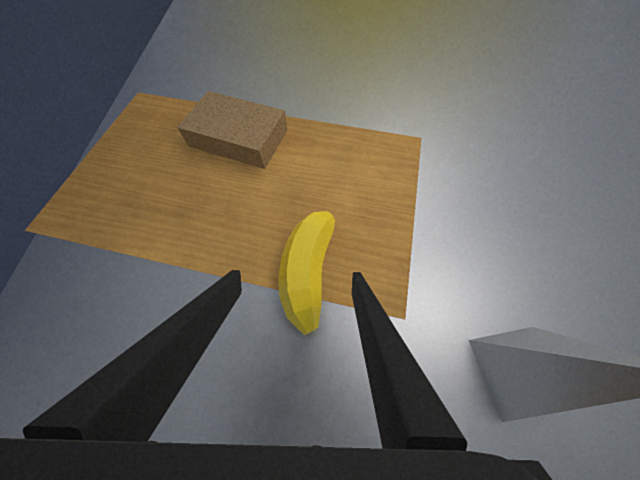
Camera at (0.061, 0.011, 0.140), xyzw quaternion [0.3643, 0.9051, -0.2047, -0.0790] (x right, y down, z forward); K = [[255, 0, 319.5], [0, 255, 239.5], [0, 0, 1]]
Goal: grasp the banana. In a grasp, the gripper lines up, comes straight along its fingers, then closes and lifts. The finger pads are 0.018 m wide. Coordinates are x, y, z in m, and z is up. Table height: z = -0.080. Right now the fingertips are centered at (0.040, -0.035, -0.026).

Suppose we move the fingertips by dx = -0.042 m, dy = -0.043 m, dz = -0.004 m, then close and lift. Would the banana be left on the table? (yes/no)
yes

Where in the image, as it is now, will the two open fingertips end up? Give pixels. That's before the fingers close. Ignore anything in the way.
(253, 207) and (347, 209)

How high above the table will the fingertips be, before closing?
0.050 m
